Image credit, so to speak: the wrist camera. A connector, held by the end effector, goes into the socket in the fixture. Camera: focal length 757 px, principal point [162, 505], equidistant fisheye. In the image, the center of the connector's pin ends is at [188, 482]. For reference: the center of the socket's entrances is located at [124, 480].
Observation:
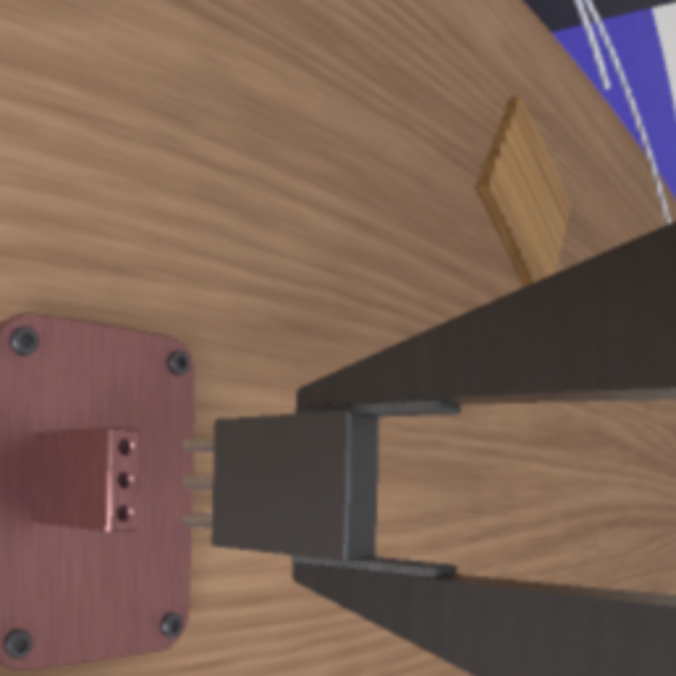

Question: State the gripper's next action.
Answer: It's lined up and straight, so guide it straight in.
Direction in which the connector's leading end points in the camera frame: [-0.64, -0.04, 0.77]
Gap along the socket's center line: 15 mm
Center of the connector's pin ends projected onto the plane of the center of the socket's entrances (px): [124, 480]
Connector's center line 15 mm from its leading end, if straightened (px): [268, 484]
